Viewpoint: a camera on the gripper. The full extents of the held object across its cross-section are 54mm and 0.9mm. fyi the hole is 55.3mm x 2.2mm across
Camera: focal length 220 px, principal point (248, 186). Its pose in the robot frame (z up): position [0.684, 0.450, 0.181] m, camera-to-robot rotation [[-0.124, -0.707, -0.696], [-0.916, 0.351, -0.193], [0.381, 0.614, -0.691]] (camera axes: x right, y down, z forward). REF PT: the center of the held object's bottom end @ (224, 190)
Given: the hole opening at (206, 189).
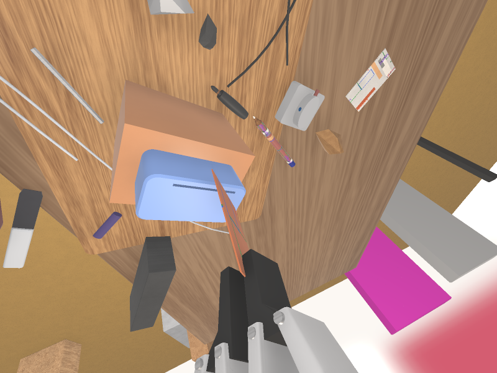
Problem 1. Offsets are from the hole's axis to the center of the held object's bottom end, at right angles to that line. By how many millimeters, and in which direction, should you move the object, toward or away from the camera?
9.2 mm toward the camera
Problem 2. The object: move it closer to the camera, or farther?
Closer
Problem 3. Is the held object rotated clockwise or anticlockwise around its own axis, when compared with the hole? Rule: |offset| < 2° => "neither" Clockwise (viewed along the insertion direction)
clockwise
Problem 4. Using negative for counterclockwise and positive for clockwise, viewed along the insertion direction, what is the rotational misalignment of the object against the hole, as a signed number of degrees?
+44°
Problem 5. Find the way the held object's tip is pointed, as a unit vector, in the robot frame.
[0.02, -0.10, -0.99]
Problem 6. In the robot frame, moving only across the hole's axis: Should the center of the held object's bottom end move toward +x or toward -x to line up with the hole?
+x
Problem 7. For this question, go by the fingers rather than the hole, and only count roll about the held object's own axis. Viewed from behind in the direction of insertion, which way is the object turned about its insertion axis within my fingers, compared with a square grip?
Clockwise
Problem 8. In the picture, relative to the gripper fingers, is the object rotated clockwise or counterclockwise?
It's rotated clockwise.
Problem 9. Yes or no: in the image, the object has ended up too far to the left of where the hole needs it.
No
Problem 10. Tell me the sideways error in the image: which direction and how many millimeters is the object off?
Right, 13.1 mm
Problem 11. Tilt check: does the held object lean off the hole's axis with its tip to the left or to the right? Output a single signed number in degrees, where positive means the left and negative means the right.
-6
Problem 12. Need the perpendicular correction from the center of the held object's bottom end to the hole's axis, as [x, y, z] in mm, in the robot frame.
[8.2, 13.7, 0.0]
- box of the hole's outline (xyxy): [172, 183, 235, 193]
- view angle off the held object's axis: 45°
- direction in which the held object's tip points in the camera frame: [-0.29, -0.66, 0.69]
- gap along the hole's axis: 0.3 mm
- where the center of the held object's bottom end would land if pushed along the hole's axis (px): (224, 190)
